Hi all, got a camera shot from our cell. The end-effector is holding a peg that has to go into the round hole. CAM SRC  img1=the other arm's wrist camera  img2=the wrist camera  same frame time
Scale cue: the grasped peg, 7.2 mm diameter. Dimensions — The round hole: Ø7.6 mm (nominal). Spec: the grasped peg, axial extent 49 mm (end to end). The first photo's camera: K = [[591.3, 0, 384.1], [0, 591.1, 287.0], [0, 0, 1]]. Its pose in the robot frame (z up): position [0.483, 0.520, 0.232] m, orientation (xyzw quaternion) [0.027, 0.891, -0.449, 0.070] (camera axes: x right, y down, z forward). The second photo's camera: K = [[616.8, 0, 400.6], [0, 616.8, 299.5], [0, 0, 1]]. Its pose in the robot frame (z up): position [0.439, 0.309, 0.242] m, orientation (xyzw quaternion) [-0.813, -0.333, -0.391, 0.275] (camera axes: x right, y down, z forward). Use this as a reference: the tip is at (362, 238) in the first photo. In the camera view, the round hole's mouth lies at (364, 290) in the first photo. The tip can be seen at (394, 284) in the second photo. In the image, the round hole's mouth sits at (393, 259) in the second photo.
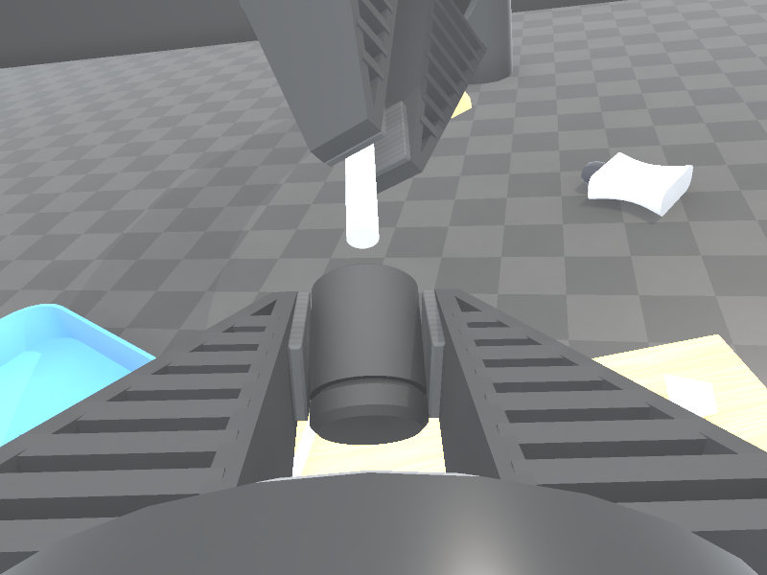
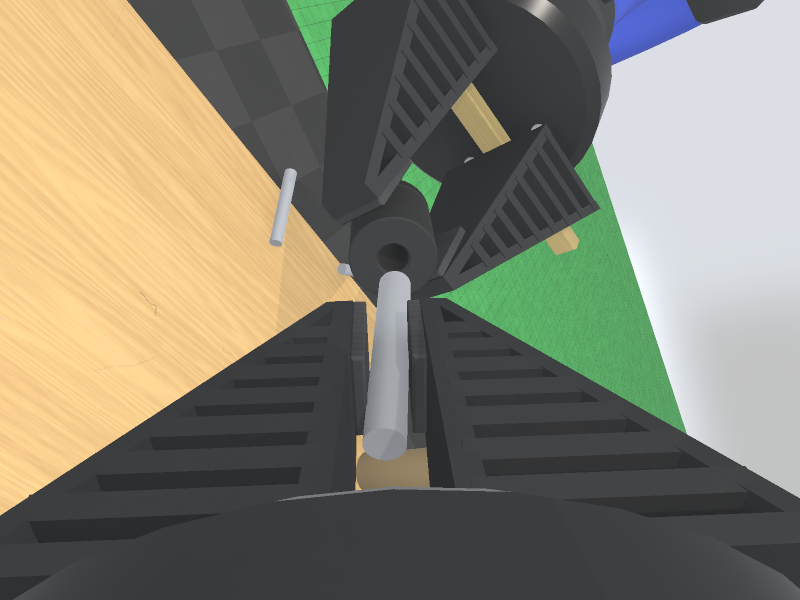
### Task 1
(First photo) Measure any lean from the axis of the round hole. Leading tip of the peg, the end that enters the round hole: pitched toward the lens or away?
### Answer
Toward the lens
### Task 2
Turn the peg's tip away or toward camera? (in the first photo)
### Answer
away
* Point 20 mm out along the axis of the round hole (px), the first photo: (362, 212)
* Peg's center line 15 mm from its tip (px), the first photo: (361, 188)
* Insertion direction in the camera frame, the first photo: [0.05, 0.87, -0.49]
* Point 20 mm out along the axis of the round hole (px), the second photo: (395, 299)
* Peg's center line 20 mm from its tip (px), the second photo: (391, 336)
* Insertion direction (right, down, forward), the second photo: [-0.04, -0.50, 0.87]
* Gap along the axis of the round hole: 13 mm
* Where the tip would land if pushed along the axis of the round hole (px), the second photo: (393, 259)
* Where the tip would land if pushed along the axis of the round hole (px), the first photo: (364, 290)
